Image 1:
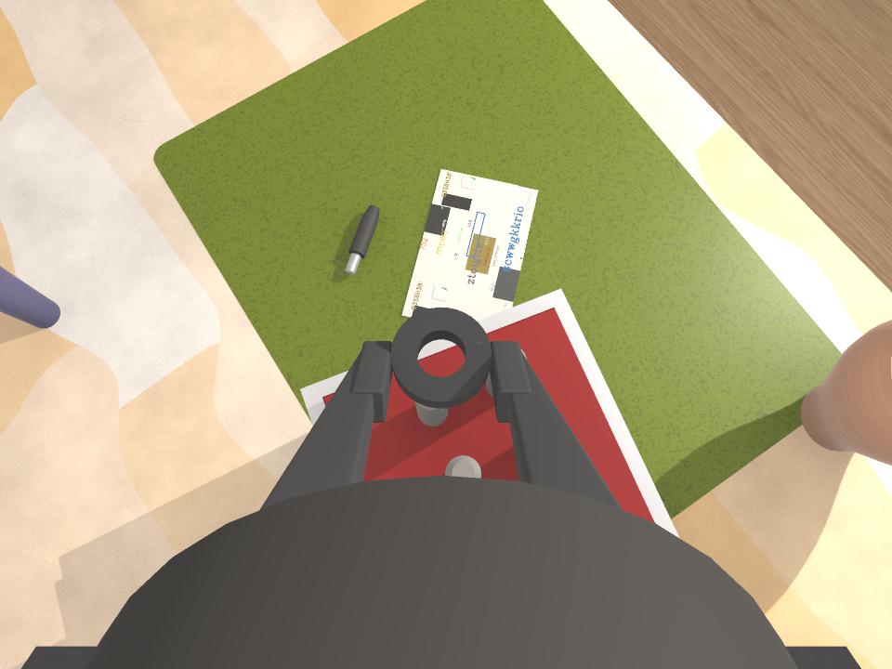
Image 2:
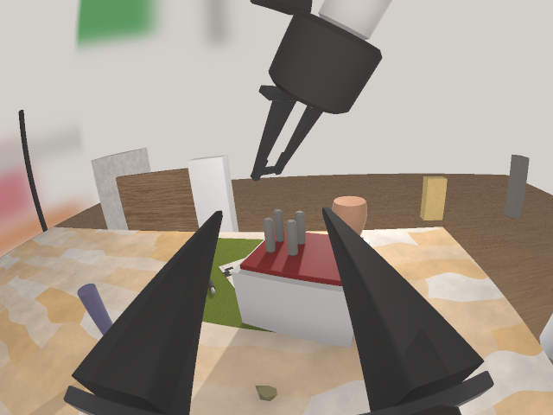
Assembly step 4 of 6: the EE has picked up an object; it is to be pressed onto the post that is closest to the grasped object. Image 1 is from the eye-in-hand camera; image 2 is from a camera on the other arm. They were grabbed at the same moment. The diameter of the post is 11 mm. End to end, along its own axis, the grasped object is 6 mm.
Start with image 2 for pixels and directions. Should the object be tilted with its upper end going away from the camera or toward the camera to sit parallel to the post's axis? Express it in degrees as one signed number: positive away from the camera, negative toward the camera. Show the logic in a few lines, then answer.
If it were straight, the object would be seen about 79° from end-on
It's seen about 84° from end-on
Its upper end leans 84 - 79 = 5° away from the camera, so its bottom points toward the camera
Answer: -5
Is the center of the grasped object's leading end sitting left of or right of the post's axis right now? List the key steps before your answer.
Bottom at (267, 173), post at (267, 218)
Gap along the axis ≈ 49.4 mm
Pushed straight on, it lands at (271, 218)
Its miss has a component of 4.0 px right
Scale that way ≈ 0.92 px/mm
Offset = 4.0 / 0.92 = 4.3 mm
Answer: Right
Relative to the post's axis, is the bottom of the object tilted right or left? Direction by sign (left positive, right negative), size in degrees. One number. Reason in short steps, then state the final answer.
Bottom at (267, 173)
10 mm back along its center line: (265, 163)
If it were straight, that would be at (266, 163)
The difference has a component of 0.7 px left
At about 0.98 px/mm, that's 0.7 / 0.98 = 0.7 mm
Its upper end leans asin(0.7 / 10) = 4° that way, so its bottom points right
Answer: -4
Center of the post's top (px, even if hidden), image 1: (430, 391)
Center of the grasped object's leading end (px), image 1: (441, 361)
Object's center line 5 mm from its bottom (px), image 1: (441, 354)
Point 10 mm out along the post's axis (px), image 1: (429, 384)
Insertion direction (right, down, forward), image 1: [0.01, 0.27, 0.96]
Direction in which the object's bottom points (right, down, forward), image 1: [0.00, 0.38, 0.93]
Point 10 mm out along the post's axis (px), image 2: (266, 210)
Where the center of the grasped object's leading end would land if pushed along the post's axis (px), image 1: (442, 399)
